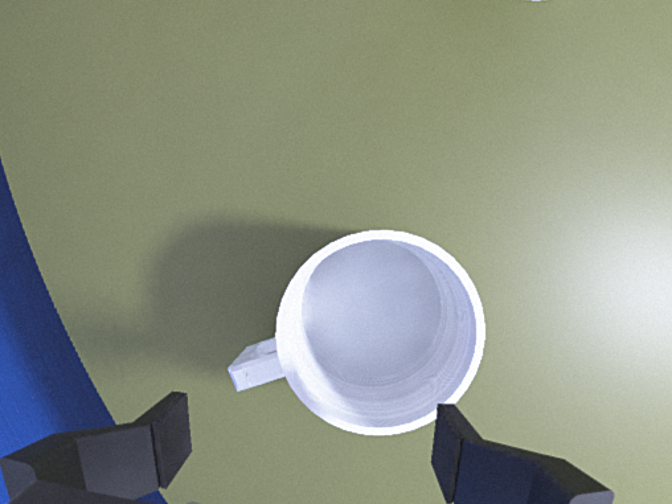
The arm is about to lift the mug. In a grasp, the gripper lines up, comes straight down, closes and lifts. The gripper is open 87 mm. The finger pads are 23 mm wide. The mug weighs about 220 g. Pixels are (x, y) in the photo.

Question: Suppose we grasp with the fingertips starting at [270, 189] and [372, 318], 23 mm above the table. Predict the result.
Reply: It's held firmly, and lifts cleanly.
